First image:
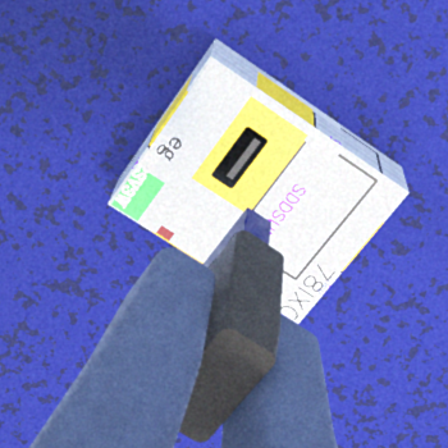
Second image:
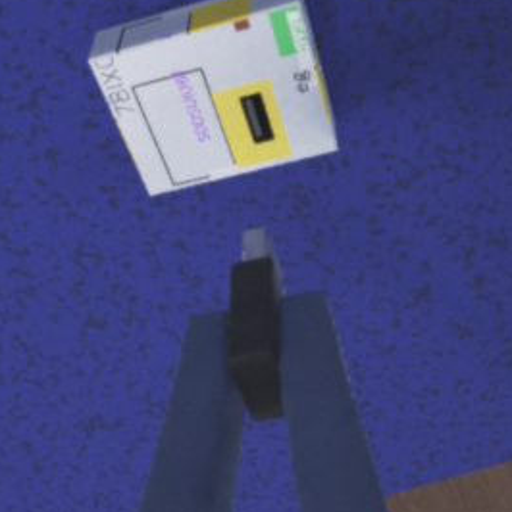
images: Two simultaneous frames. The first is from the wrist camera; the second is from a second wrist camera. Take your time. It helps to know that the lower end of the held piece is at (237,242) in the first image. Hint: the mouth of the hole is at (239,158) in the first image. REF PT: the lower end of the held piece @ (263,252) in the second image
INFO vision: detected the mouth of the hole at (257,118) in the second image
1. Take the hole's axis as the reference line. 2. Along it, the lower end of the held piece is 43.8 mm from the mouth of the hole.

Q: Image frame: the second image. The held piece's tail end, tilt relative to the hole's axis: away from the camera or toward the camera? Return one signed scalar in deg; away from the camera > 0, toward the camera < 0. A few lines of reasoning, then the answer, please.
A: If it were straight, the held piece would be seen about 39° from end-on
It's seen about 37° from end-on
Its tail end leans 39 - 37 = 2° toward the camera, so its tip points away from the camera
Final answer: -2
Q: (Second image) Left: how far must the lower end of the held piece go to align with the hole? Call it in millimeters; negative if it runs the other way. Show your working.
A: Tip at (263,252), hole at (257,118)
Gap along the axis ≈ 43.8 mm
Pushed straight in, it lands at (263,132)
Its miss has a component of 5.7 px right
Scale that way ≈ 4.38 px/mm
Offset = 5.7 / 4.38 = 1.3 mm
Final answer: 1.3
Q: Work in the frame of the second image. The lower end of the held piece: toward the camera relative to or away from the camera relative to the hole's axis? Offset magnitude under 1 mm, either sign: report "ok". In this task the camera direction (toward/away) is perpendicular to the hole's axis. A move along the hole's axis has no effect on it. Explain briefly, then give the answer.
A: The second image: tip at (263,252), hole at (257,118)
The first image: tip at (237,242), hole at (239,158)
Let g be the gap along the axis, d the offset away from the second image's camera, and s the offset to the right in the second image
s ≈ 1.3 mm
In the second image it looks 25.1 mm out along the axis: 0.5 g + 0.86 d - 0.01 s = 25.1
In the first image it looks 12.6 mm out along the axis: 0.36 g - 0.68 d - 0.63 s = 12.6
Solving: g = 44.1 mm, d = 3.6 mm
Final answer: Away
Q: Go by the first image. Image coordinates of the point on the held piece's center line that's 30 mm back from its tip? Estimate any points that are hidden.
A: (218,357)
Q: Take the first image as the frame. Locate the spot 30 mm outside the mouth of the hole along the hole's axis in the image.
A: (229,223)
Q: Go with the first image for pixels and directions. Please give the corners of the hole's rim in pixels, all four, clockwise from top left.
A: (246,125), (269,140), (232,190), (209,175)
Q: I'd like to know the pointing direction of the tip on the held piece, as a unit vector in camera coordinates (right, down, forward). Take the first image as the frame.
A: [0.06, -0.44, 0.90]
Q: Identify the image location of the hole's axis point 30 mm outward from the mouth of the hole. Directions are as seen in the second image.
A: (256,195)
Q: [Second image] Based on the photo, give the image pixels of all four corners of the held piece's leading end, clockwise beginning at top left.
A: (243,231), (266,225), (282,273), (260,278)
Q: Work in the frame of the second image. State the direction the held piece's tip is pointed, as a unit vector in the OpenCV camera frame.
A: [0.01, -0.67, 0.74]
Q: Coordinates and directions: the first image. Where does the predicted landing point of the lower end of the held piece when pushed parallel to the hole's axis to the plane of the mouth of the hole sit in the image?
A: (249,142)
